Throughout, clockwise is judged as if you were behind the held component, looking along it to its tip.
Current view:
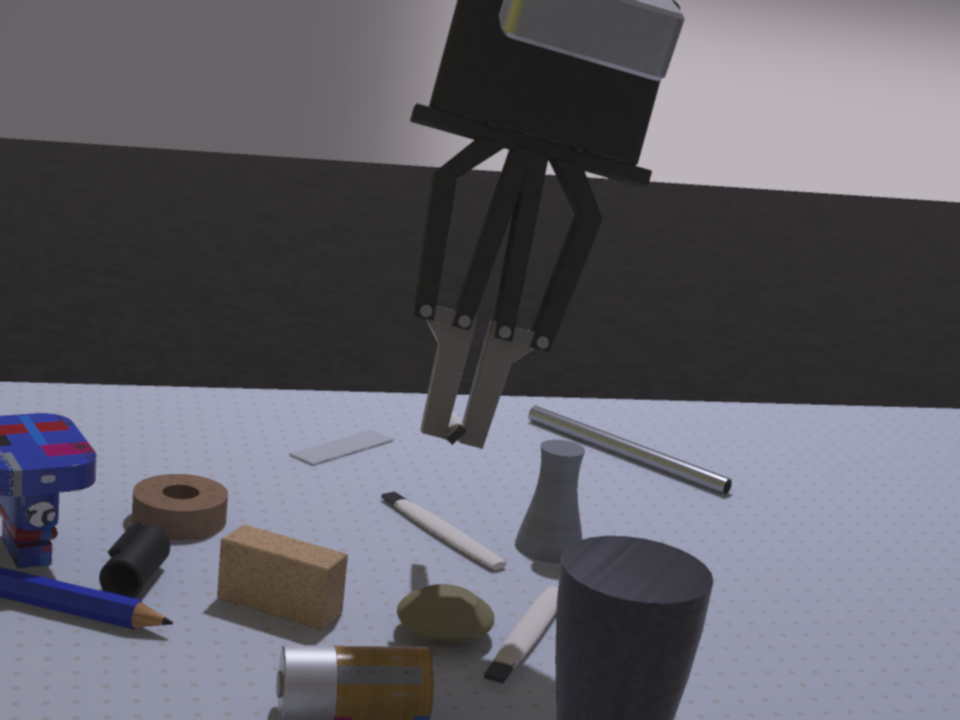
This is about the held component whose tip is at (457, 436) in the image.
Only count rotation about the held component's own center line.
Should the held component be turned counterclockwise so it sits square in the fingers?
No
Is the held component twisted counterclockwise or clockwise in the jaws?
Counterclockwise
